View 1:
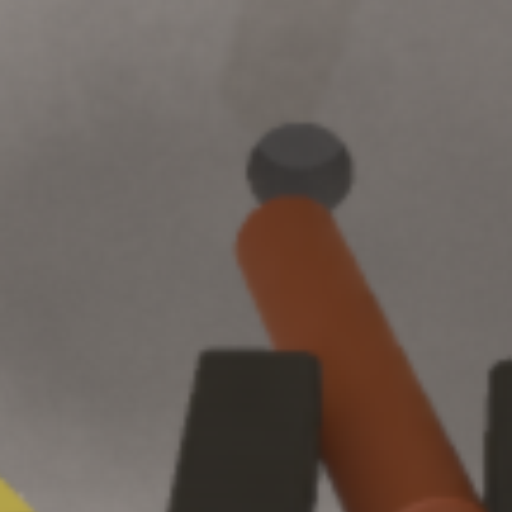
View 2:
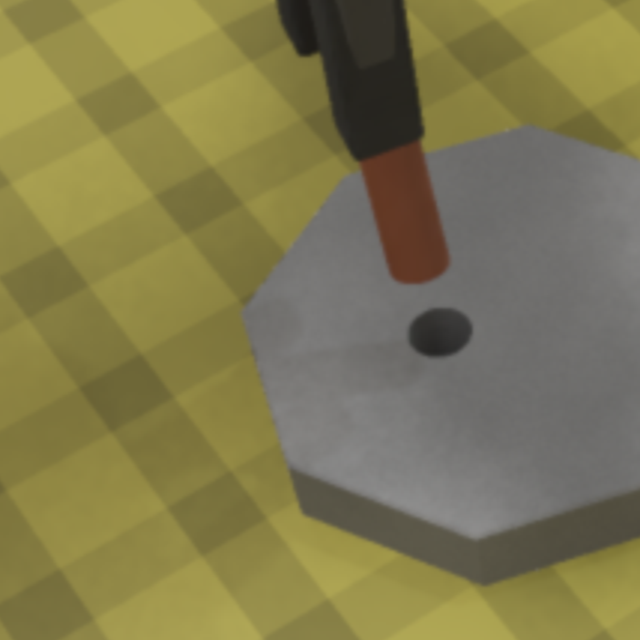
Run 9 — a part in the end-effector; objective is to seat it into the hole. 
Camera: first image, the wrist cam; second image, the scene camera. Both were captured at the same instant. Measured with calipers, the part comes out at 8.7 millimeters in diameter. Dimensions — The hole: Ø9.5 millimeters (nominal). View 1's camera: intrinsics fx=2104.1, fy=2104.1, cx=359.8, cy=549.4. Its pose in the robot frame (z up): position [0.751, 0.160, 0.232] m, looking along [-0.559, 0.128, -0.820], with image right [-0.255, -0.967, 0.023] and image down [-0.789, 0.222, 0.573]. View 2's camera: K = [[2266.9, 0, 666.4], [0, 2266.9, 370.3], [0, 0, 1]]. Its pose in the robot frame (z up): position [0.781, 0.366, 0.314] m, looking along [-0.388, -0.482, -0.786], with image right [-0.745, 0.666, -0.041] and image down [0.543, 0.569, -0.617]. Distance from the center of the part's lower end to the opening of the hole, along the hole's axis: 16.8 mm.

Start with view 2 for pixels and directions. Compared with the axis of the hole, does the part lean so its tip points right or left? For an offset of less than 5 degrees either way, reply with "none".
none

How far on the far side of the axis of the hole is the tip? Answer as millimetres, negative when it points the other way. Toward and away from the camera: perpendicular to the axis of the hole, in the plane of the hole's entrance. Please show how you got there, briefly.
View 2: tip at [419, 264], hole at [440, 332]
View 1: tip at [287, 245], hole at [300, 172]
Let g be the gap along the axis, d the offset away from view 2's camera, and s the offset to the right in view 2
s ≈ -1.0 mm
In view 2 it looks 9.7 mm out along the axis: 0.64 g + 0.77 d = 9.7
In view 1 it looks -1.0 mm across the axis (right is positive): 0.97 d - 0.24 s = -1.0
Solving: g = 16.7 mm, d = -1.3 mm
So: -1.3

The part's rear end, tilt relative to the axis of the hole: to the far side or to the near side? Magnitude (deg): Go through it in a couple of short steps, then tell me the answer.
Tip at [419, 264]
10 mm back along its center line: [404, 207]
If it were straight, that would be at [410, 216]
The difference has a component of 11.2 px to the far side
At about 5.41 px/mm, that's 11.2 / 5.41 = 2.1 mm
Its rear end leans asin(2.1 / 10) = 12° that way, so its tip points to the near side
So: far side, 12 degrees
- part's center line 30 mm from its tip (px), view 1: [377, 435]
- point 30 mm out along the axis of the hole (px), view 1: [300, 339]
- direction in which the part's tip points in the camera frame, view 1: [-0.24, -0.56, 0.79]
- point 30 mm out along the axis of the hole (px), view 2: [413, 192]
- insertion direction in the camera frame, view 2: [0.04, 0.62, 0.79]
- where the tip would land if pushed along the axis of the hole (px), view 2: [434, 340]
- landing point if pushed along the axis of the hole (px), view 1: [288, 158]
